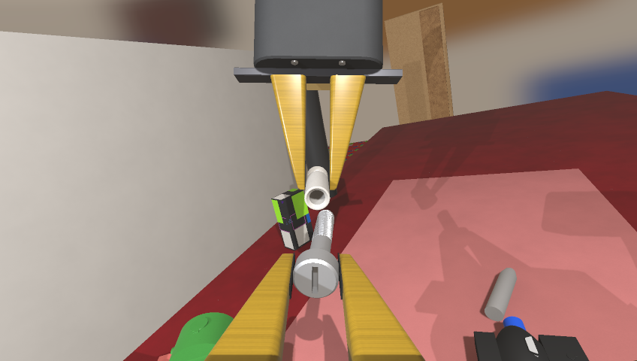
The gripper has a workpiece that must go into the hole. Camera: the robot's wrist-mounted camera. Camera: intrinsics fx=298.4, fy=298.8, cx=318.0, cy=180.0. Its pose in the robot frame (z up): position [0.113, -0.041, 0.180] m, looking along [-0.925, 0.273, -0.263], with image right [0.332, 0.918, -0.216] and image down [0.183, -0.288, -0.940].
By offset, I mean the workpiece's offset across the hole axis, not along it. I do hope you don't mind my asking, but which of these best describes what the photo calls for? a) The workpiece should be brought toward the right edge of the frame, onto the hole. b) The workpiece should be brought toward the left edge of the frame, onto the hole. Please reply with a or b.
b
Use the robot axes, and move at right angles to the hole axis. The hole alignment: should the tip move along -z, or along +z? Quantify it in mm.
+z, 0.4 mm
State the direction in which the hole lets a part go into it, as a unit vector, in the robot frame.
[-0.93, 0.35, 0.07]
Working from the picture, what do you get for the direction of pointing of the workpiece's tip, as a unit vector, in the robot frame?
[-0.90, 0.44, 0.04]
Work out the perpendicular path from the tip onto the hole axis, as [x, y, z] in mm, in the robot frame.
[-1.8, -4.9, 0.4]
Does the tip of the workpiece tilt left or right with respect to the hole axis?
Right
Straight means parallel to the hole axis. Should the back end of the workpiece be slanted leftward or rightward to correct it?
It should be slanted rightward.
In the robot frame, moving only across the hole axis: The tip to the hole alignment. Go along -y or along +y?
-y
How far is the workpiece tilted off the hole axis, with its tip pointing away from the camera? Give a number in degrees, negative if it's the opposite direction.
0
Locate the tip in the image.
x=325, y=217
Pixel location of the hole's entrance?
x=317, y=198
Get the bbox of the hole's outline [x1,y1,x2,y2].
[309, 191, 325, 205]
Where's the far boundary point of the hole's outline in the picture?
x=317, y=205
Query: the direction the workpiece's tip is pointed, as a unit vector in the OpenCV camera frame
[0.10, -0.33, 0.94]
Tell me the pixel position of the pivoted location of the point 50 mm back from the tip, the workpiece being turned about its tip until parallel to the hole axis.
x=328, y=269
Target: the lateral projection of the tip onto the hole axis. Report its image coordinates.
x=317, y=218
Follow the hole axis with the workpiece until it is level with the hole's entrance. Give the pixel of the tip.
x=324, y=197
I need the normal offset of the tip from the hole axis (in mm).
5.2 mm
